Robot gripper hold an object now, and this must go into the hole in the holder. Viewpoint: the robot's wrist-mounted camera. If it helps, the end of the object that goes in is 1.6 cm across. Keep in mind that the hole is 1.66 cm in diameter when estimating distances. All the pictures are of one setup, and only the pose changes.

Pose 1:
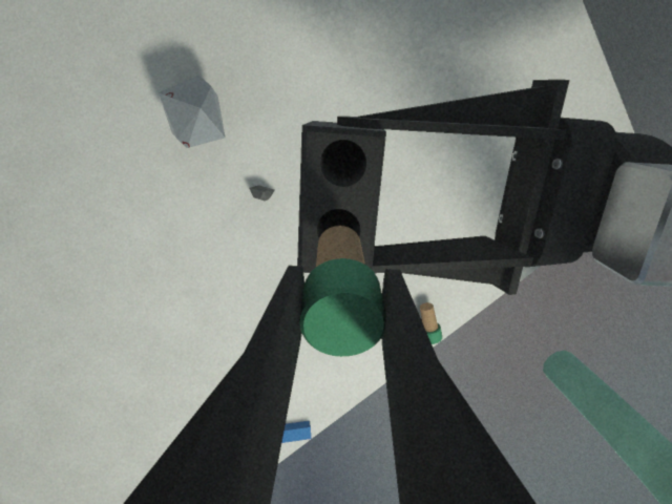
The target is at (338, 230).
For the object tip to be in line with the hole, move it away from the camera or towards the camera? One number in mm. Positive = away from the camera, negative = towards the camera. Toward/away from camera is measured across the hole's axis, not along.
-2
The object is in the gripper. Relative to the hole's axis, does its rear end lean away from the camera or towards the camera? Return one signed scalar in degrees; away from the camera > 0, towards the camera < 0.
7.8
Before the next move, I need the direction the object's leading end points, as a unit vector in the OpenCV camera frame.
[-0.03, -0.48, 0.88]

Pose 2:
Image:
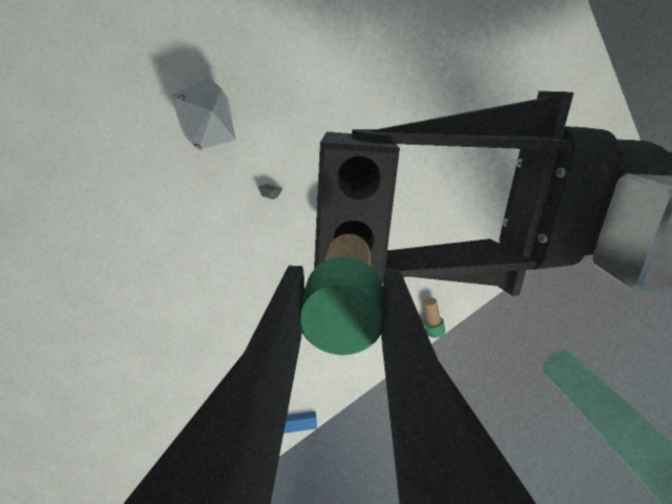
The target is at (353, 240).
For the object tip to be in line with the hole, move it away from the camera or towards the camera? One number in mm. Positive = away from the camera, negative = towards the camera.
1
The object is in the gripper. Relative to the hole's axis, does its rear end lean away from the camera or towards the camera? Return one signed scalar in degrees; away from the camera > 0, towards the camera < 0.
0.1
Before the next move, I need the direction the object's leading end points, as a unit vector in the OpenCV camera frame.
[0.06, -0.38, 0.92]

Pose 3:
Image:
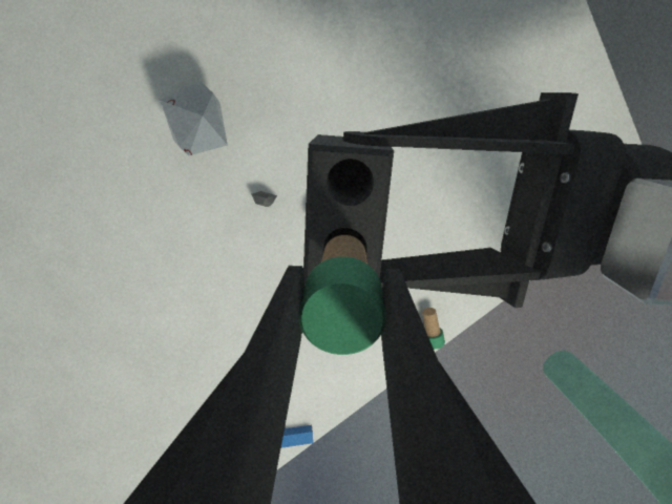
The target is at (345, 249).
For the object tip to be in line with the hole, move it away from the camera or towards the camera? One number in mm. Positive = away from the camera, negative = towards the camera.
0
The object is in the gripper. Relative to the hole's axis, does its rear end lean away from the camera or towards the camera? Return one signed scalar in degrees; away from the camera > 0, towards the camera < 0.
0.5
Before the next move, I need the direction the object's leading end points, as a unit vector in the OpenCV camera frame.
[0.02, -0.37, 0.93]

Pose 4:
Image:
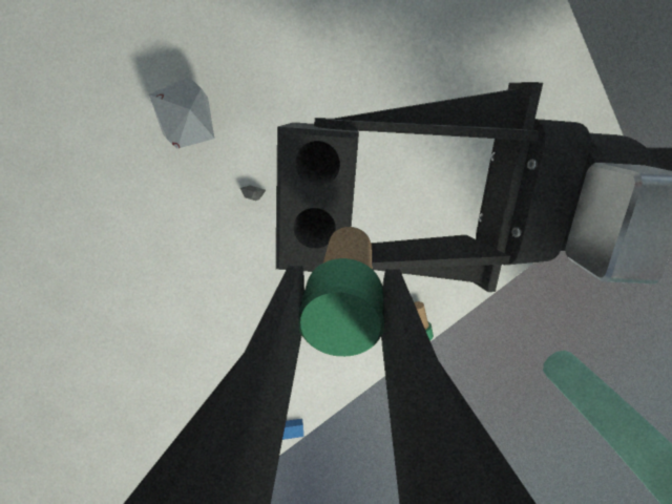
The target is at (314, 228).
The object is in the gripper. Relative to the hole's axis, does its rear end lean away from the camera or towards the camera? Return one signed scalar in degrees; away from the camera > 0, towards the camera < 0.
8.1
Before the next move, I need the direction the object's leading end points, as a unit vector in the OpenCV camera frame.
[0.07, -0.47, 0.88]

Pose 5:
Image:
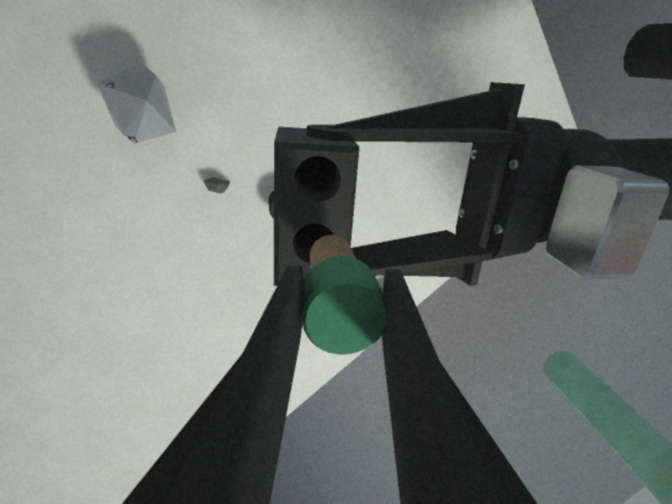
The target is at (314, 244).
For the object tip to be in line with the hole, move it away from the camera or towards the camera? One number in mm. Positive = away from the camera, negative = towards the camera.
-1
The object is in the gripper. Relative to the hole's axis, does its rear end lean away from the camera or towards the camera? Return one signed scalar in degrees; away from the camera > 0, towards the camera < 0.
-3.0
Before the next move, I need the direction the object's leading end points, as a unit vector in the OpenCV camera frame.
[-0.12, -0.36, 0.92]

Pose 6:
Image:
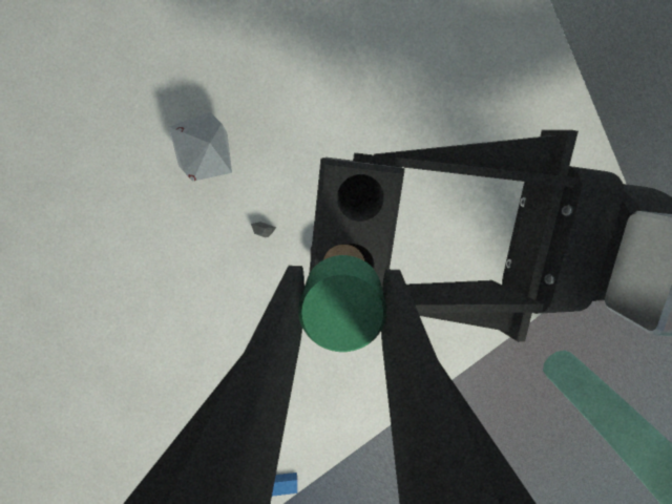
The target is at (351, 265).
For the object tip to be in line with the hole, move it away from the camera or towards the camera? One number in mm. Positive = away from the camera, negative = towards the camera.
1
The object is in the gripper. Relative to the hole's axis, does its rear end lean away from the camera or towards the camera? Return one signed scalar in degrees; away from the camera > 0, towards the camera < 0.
0.1
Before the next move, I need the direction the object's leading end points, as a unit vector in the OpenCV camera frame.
[0.01, -0.25, 0.97]

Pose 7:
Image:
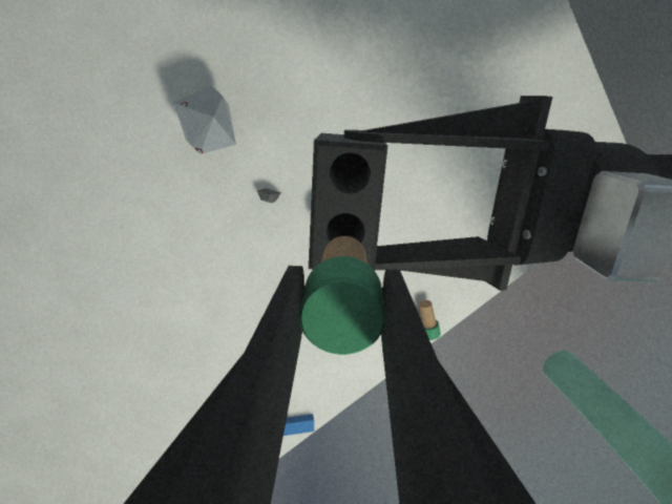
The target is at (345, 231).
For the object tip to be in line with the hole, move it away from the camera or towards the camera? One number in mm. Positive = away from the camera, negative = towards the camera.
0
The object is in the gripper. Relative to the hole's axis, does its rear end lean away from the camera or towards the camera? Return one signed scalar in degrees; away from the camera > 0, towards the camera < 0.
0.0
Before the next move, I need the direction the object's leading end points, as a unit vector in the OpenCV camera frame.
[0.02, -0.35, 0.94]
